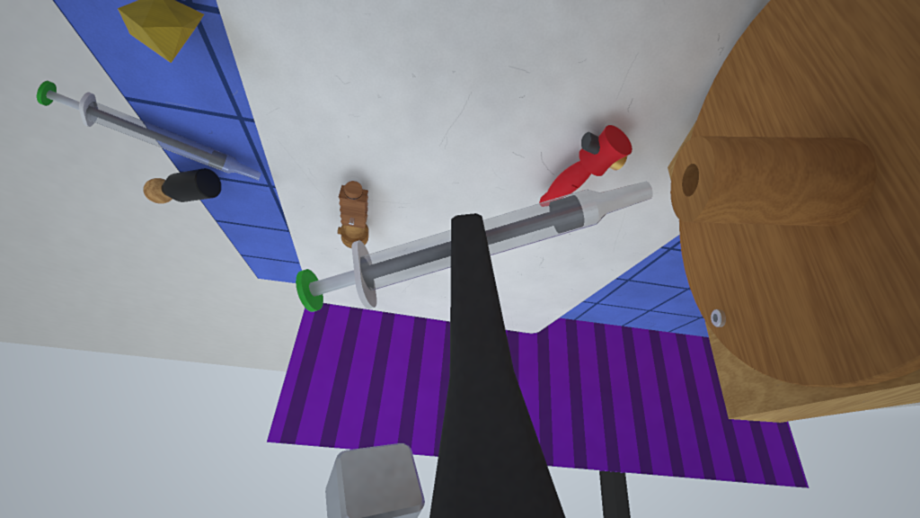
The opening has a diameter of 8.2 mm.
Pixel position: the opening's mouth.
(690, 180)
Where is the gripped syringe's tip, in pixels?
(647, 190)
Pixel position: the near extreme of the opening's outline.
(698, 180)
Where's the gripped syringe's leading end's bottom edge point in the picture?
(649, 199)
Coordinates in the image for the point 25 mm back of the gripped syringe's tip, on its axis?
(551, 218)
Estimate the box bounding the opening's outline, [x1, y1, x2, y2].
[682, 163, 699, 196]
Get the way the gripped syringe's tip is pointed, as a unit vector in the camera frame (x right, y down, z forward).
[0.96, -0.28, -0.04]
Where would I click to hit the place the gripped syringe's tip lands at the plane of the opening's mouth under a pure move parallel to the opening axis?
(692, 191)
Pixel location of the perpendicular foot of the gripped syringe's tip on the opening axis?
(645, 179)
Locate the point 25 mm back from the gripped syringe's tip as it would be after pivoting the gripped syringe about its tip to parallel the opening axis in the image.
(547, 187)
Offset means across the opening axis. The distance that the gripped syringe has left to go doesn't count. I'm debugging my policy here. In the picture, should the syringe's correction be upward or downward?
Upward
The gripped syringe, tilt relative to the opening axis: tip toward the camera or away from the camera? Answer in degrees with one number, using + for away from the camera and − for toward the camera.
6
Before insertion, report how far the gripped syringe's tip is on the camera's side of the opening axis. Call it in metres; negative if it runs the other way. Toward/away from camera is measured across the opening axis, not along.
0.0021
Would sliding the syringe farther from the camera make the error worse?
No
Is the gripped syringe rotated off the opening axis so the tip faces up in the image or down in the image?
Up
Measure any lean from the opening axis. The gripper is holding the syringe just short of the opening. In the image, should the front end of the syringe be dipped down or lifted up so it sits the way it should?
down
